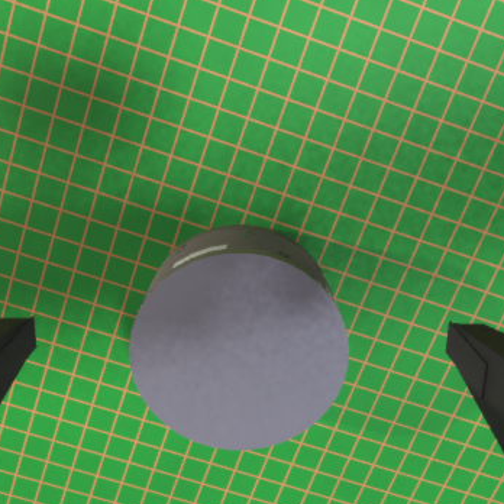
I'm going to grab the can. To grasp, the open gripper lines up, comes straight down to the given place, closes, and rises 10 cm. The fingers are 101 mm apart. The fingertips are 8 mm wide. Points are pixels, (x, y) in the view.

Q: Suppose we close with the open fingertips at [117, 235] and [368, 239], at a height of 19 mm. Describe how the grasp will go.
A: It slips out as the fingers close.
